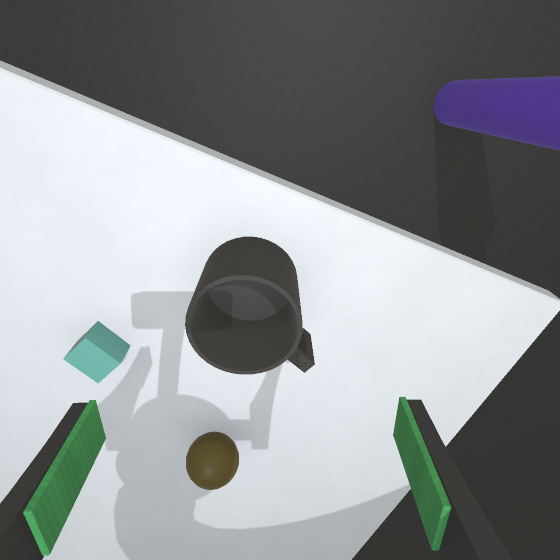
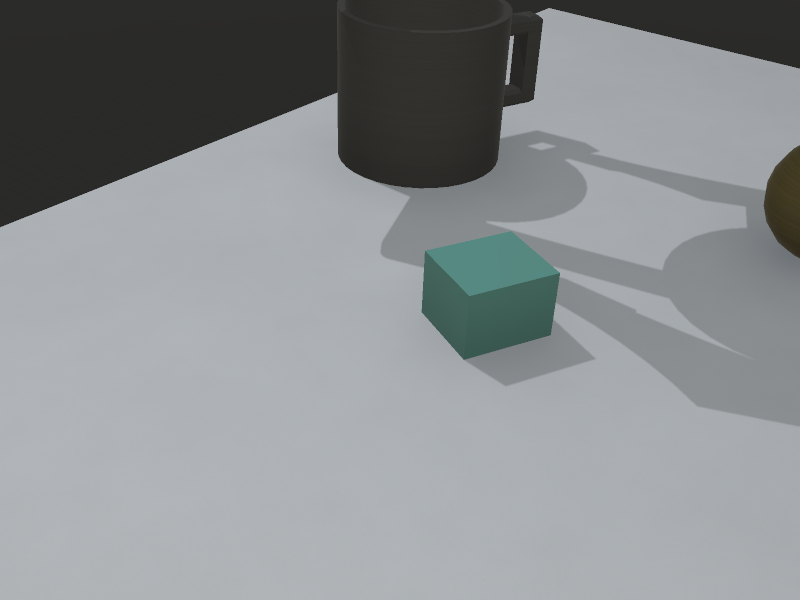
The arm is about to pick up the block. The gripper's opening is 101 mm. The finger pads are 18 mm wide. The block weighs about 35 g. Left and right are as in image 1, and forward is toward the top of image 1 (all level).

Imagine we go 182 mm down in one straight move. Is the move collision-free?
Yes.
